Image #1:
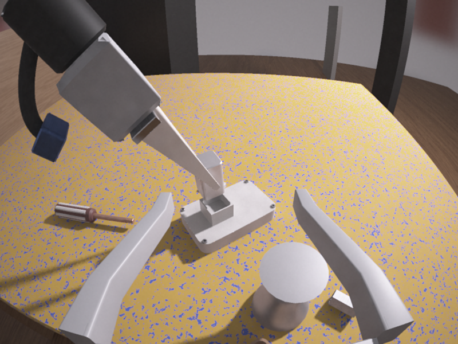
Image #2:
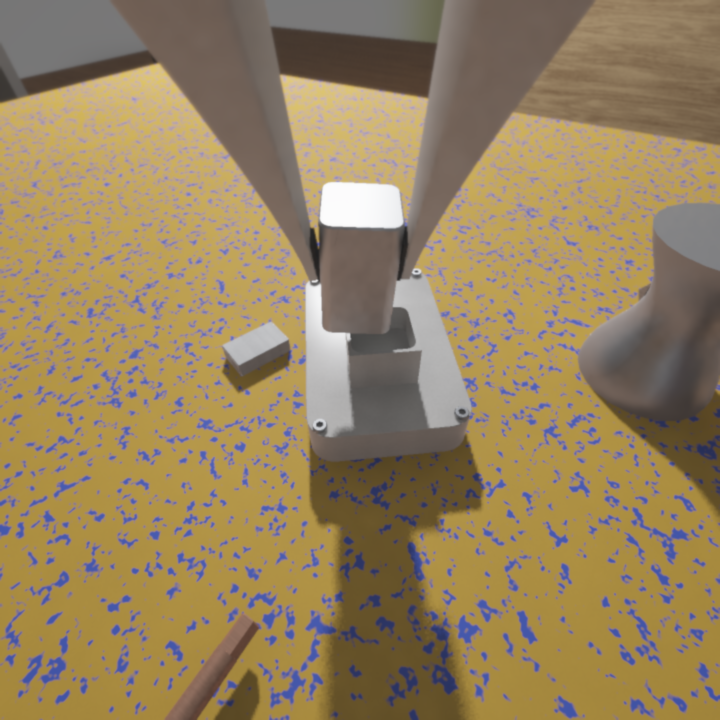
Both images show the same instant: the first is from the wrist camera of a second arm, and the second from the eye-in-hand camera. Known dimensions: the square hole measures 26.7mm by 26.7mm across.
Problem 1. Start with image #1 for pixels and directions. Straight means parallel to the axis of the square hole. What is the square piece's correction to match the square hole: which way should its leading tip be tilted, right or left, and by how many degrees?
Left, 2 degrees
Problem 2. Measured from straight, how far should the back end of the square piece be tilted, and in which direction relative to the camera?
5°, away from the camera
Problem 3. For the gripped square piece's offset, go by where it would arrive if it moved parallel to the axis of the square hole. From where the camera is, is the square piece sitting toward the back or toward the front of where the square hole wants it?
back
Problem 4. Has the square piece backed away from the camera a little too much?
Yes
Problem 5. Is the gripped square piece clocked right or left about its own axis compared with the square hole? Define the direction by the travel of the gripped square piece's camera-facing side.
Left
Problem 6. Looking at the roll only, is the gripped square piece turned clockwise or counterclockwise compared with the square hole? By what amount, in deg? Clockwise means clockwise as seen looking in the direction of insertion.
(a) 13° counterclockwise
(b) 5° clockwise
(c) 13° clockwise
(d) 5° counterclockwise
b
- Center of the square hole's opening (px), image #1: (216, 201)
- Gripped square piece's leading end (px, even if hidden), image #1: (210, 190)
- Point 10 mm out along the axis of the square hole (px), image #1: (215, 195)
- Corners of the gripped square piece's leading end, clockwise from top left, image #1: (196, 187), (215, 179), (225, 192), (205, 201)
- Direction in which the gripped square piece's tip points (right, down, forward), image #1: [0.05, 0.72, 0.69]
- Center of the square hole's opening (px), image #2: (380, 328)
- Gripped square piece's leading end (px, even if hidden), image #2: (355, 310)
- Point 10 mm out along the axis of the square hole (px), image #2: (381, 310)
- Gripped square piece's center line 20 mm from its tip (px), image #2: (358, 270)
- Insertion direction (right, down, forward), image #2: [0.02, 0.69, 0.73]
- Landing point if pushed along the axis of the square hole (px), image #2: (356, 331)
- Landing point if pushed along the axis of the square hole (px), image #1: (211, 197)
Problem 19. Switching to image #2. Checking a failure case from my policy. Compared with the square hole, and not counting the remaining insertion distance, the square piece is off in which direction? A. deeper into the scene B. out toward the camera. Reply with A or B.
B
